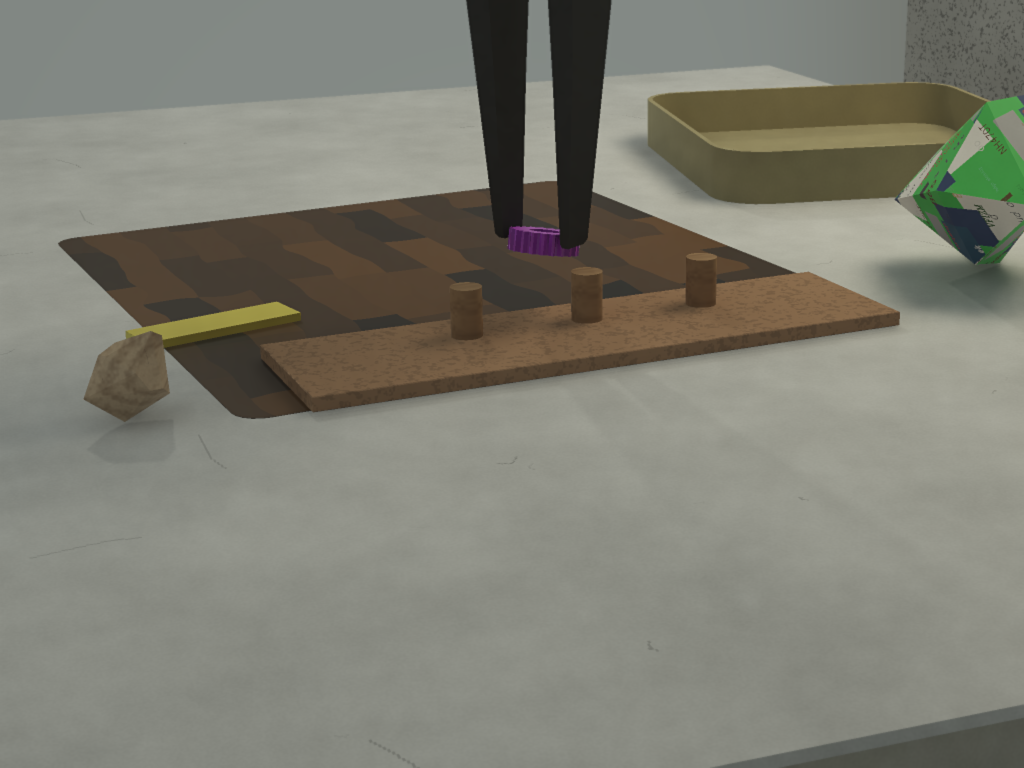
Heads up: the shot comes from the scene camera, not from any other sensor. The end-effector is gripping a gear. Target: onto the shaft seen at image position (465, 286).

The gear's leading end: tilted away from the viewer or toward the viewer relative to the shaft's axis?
Toward
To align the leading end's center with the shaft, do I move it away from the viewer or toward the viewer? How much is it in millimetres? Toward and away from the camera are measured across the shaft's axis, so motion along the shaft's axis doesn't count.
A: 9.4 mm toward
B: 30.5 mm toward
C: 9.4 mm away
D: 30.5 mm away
B
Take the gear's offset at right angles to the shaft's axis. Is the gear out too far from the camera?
Yes
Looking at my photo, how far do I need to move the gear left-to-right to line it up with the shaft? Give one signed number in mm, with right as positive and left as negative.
-27.9 mm
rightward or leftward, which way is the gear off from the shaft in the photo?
rightward
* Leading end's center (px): [542, 251]
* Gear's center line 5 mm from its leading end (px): [544, 238]
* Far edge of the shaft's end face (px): [466, 282]
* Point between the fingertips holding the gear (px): [540, 240]
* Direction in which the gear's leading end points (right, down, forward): [-0.09, 0.98, 0.17]
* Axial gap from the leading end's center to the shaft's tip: 4.1 mm
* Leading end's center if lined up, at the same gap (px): [465, 275]
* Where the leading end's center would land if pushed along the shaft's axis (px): [543, 262]
